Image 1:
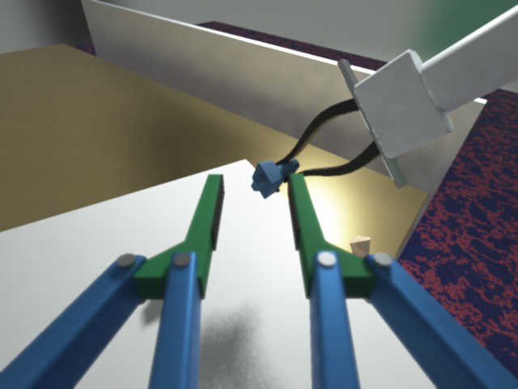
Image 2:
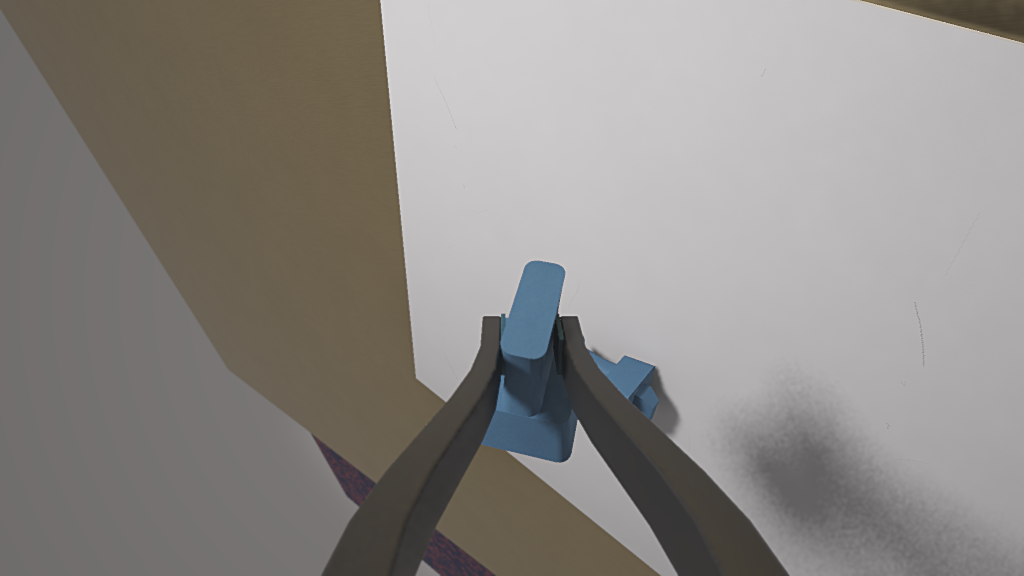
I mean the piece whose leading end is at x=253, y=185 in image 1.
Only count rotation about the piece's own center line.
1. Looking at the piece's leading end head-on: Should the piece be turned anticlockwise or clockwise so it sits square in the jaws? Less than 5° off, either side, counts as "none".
Clockwise
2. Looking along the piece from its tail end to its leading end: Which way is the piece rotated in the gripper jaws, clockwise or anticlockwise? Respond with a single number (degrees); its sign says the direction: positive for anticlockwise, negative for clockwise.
-14
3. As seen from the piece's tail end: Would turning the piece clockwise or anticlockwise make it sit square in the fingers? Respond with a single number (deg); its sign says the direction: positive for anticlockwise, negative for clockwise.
+14
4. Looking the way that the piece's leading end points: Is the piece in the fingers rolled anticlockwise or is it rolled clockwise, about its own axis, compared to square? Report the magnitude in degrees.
Clockwise, 14°
